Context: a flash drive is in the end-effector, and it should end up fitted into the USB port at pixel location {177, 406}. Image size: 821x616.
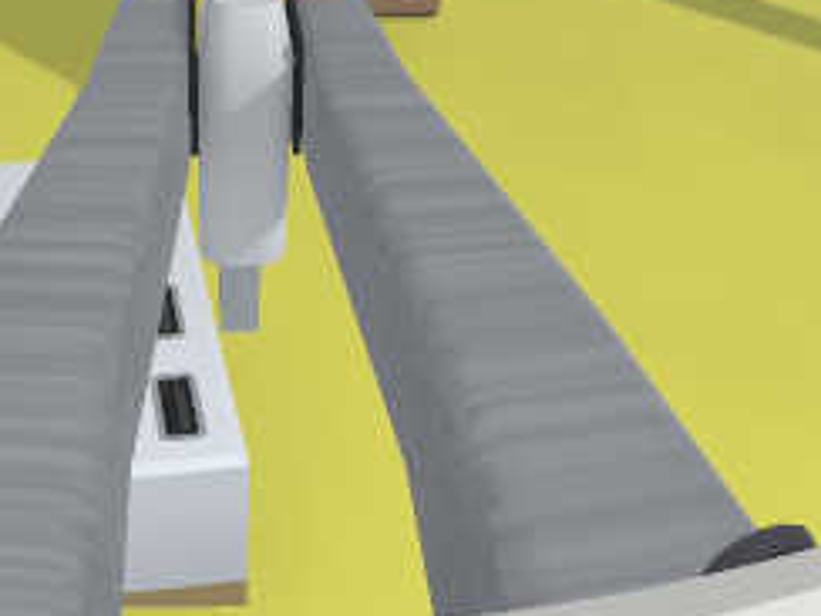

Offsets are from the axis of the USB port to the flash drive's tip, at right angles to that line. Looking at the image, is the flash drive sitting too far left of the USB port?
No

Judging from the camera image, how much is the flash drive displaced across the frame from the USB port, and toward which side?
8 mm toward the right

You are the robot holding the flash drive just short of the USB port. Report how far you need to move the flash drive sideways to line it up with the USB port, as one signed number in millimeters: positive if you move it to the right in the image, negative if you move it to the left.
-8 mm

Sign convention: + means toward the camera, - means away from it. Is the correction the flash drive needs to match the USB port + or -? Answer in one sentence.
The correction is -.

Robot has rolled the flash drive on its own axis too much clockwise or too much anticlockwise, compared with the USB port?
clockwise

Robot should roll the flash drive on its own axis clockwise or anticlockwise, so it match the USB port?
anticlockwise
